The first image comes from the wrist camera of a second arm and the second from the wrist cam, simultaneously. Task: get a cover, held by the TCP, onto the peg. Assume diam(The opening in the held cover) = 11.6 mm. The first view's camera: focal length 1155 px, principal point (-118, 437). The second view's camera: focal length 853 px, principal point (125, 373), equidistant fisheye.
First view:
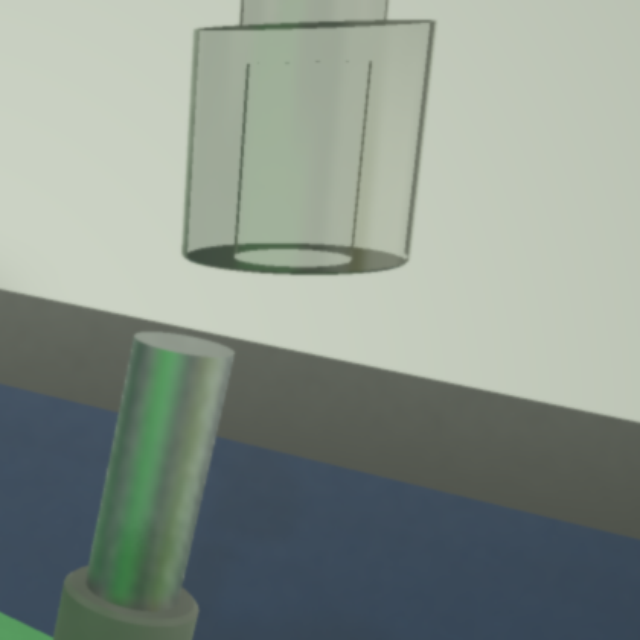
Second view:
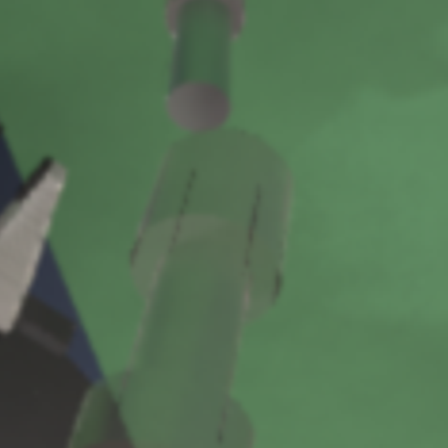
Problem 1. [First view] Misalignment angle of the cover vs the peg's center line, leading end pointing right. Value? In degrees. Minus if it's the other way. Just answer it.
8
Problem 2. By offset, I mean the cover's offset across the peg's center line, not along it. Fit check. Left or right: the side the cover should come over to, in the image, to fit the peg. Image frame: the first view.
Left
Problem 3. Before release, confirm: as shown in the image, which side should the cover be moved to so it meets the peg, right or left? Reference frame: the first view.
Left
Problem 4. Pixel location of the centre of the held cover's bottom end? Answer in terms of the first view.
(292, 257)
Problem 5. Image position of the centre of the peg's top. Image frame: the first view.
(184, 344)
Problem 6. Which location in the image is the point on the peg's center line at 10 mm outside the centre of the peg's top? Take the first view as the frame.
(203, 252)
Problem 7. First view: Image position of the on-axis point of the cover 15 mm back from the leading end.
(304, 106)
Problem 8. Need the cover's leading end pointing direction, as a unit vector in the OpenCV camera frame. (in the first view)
[0.02, 0.95, 0.30]
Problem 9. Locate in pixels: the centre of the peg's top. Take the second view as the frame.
(198, 107)
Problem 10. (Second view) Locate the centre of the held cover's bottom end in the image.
(226, 183)
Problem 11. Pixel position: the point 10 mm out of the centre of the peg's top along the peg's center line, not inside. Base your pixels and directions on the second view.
(196, 144)
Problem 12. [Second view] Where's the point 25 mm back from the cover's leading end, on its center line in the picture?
(201, 286)
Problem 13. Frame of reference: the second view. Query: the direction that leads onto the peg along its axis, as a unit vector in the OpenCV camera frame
[0.10, -0.81, 0.58]
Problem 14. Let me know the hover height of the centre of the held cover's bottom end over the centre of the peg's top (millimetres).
10.9
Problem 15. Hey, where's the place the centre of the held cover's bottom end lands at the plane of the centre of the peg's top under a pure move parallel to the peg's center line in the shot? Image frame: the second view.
(227, 142)
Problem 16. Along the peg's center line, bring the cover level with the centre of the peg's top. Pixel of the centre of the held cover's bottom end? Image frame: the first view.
(268, 359)
